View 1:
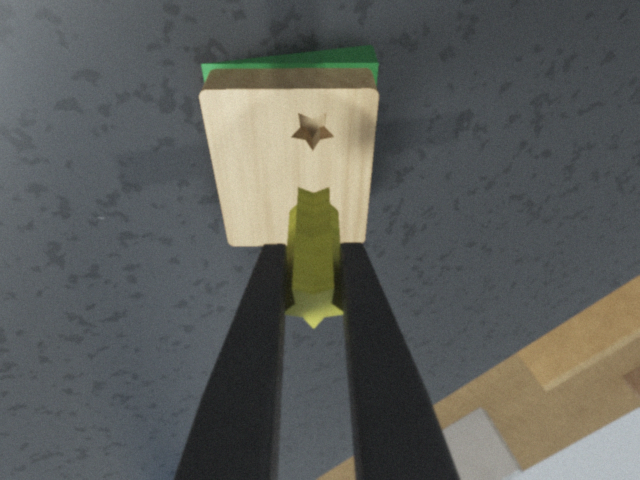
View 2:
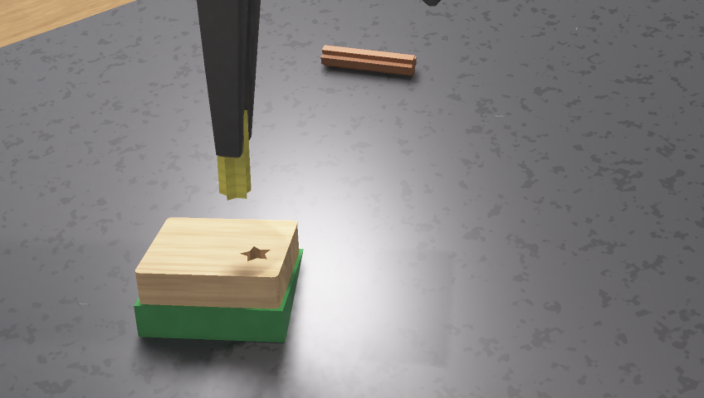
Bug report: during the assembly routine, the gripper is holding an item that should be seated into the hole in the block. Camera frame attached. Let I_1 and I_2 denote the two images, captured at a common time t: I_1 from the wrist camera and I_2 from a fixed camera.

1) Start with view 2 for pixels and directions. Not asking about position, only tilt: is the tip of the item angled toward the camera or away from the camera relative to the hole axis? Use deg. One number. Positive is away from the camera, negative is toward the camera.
0
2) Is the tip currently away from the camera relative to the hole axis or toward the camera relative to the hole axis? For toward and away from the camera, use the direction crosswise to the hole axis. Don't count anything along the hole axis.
away
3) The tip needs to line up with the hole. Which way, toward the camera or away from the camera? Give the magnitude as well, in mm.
toward, 2 mm
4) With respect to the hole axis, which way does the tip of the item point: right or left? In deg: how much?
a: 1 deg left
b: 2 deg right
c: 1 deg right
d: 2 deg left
d
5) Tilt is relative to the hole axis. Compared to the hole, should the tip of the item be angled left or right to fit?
Right.
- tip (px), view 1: [313, 204]
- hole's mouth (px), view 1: [312, 130]
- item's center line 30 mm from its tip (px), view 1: [313, 277]
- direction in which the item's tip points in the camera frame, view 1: [-0.01, -0.67, 0.74]
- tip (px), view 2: [235, 194]
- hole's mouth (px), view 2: [255, 253]
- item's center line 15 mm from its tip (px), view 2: [234, 164]
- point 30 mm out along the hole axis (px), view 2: [250, 196]
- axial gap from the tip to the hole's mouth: 31 mm
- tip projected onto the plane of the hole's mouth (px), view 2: [241, 253]
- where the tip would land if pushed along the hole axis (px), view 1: [312, 148]
